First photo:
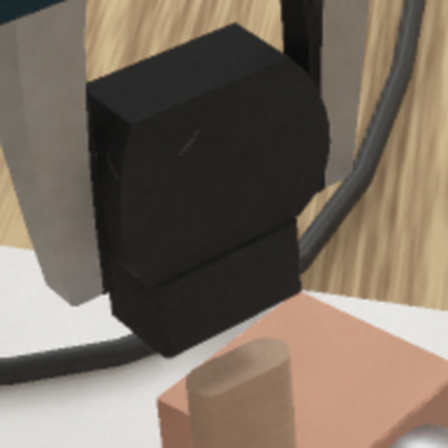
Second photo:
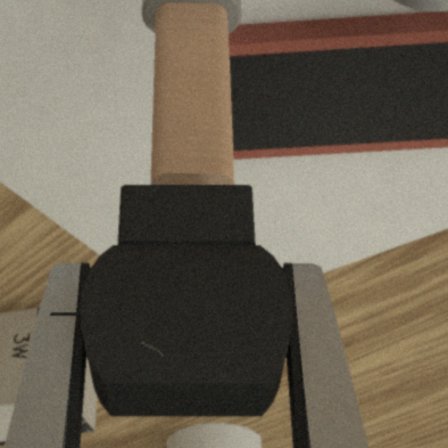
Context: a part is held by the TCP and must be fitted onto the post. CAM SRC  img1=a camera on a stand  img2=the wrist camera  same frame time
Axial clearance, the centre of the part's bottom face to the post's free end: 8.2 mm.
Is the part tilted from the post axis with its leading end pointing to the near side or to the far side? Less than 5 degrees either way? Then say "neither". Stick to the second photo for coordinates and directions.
neither

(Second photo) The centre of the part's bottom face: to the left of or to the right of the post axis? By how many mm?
1.0 mm left

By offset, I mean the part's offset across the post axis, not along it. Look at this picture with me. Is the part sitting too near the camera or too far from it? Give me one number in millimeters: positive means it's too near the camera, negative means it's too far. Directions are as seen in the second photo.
+4.1 mm

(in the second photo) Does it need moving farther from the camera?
Yes.

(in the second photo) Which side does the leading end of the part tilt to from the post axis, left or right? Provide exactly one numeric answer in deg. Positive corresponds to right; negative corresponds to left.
0
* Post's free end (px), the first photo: (238, 365)
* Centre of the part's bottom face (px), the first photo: (207, 303)
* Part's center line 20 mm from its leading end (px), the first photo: (195, 172)
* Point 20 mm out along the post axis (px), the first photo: (227, 239)
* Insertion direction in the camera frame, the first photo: [-0.04, 0.81, 0.58]
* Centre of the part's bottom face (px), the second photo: (186, 208)
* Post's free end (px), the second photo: (192, 185)
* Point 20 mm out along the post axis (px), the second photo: (193, 282)
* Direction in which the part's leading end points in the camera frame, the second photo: [0.00, -0.83, 0.56]
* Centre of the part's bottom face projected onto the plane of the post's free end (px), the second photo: (186, 169)
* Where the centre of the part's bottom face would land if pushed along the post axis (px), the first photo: (212, 354)
